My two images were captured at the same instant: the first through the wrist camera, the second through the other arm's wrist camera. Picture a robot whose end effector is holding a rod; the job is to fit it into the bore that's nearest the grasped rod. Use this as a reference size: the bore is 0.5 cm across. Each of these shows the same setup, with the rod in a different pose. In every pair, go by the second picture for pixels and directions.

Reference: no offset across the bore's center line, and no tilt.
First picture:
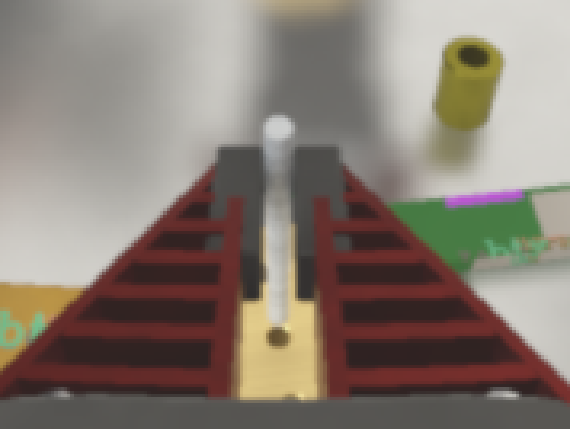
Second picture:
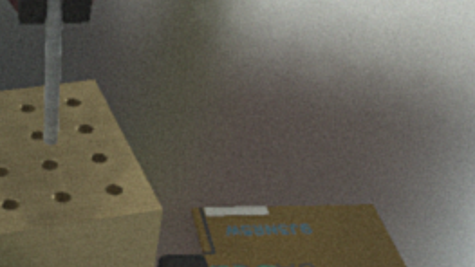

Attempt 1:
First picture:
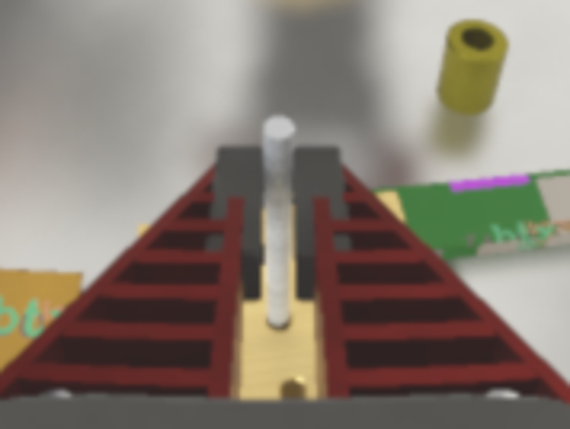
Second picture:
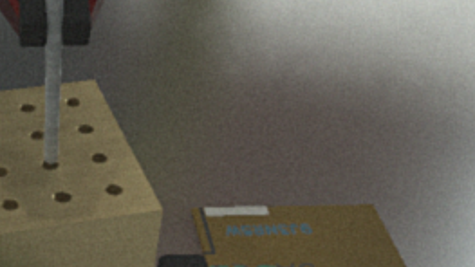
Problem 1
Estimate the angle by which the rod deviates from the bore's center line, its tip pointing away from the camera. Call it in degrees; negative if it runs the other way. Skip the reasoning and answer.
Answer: 0

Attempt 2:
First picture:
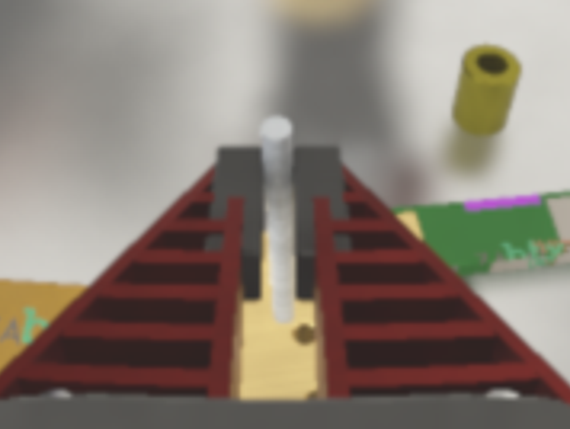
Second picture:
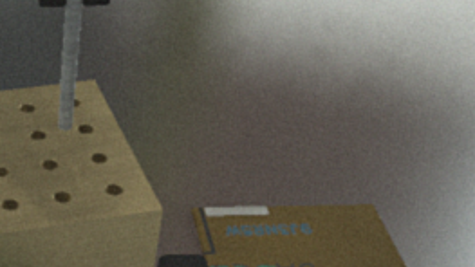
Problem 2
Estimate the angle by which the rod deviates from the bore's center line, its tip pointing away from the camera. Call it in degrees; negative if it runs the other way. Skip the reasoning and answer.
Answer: -1

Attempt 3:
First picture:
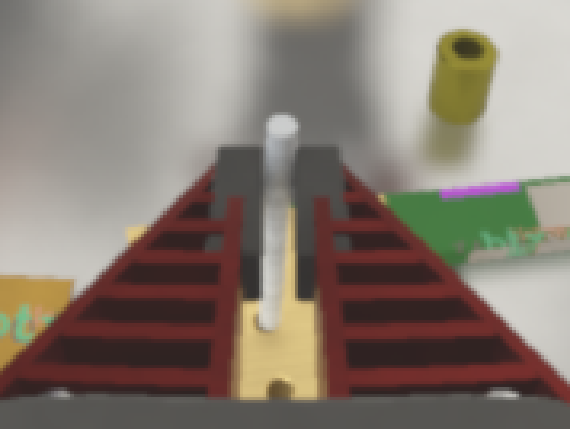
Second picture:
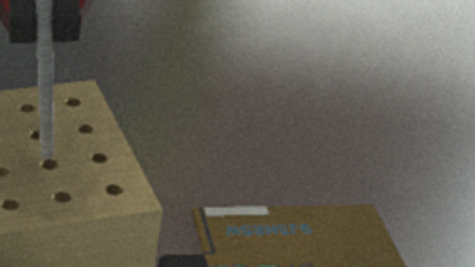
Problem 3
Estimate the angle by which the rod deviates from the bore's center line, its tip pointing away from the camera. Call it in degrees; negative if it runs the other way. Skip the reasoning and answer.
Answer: 0

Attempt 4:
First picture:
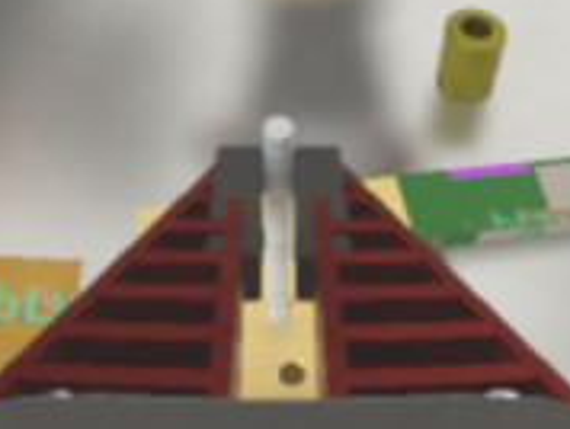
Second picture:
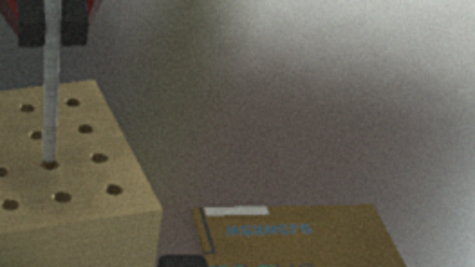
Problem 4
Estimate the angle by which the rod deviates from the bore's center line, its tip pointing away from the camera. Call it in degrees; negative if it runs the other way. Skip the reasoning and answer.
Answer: 0

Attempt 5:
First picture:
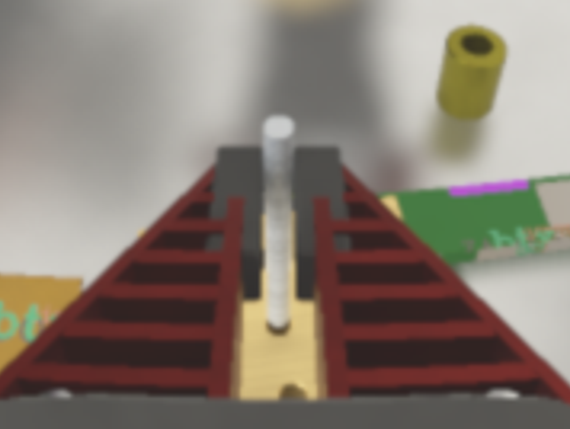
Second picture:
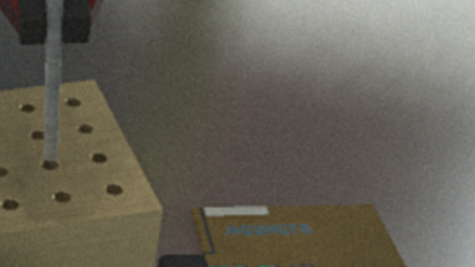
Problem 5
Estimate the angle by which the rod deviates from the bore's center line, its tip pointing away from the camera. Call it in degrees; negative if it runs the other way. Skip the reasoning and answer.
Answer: 0
